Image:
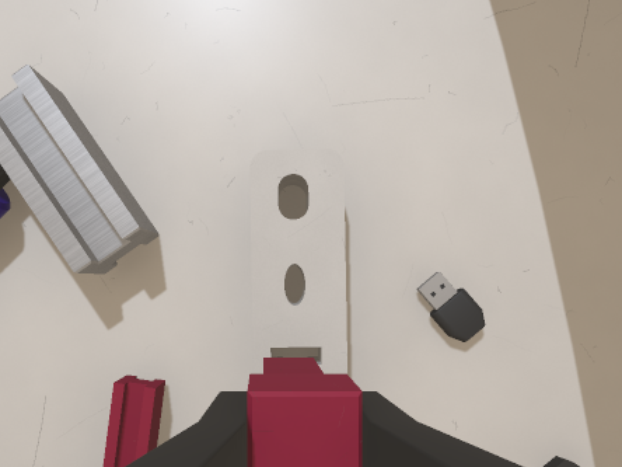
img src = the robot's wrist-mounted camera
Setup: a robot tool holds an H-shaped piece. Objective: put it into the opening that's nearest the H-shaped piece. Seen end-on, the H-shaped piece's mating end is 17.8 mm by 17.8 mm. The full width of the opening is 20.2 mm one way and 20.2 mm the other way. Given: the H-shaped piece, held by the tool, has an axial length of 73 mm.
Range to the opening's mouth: 20.7 cm
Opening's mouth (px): (296, 372)
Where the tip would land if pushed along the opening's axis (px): (288, 371)
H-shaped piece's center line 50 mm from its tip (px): (297, 420)
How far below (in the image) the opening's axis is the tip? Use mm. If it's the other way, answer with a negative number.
-0.4
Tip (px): (288, 382)
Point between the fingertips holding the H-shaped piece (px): (298, 425)
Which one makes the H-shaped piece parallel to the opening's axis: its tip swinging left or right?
Right
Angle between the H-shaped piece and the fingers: 0°
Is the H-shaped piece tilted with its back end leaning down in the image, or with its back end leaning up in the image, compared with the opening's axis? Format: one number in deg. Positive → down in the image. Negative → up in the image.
0
